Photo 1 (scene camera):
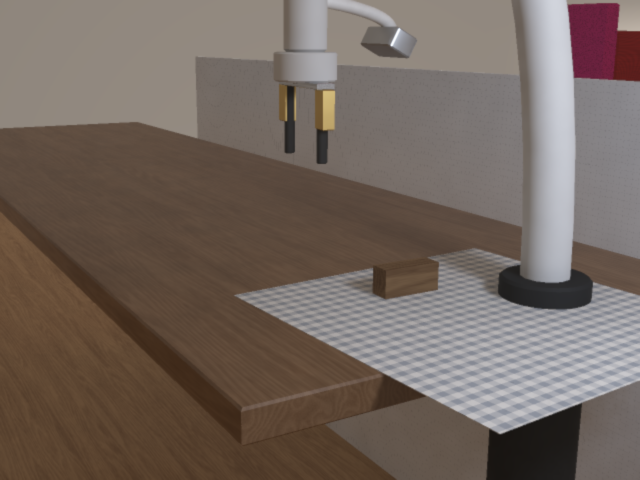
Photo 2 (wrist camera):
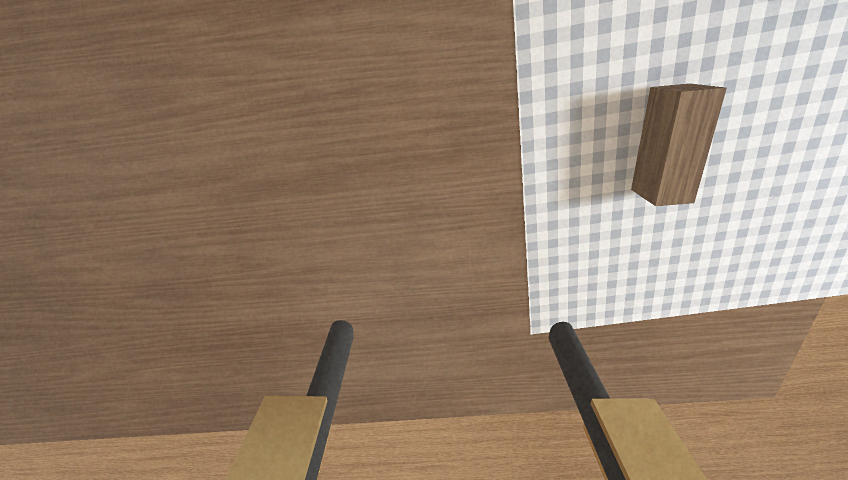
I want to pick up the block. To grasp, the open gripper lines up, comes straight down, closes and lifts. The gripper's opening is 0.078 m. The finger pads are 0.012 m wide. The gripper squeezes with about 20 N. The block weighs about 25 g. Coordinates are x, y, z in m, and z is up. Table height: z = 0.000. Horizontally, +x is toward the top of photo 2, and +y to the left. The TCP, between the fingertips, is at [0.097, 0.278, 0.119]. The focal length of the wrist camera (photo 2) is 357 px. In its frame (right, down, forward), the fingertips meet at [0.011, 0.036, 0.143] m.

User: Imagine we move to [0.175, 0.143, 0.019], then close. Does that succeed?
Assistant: Yes

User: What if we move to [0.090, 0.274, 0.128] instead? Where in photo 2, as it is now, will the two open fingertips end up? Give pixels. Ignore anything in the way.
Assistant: [359, 359] and [561, 360]

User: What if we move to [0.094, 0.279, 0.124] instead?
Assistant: [348, 344] and [546, 345]

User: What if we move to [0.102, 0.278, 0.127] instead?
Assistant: [349, 332] and [556, 334]

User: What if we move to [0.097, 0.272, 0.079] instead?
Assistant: [379, 274] and [534, 275]

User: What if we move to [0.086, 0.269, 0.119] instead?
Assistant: [378, 350] and [566, 351]

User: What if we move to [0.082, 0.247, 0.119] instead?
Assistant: [430, 356] and [616, 358]

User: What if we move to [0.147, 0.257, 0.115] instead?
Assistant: [401, 210] and [626, 211]
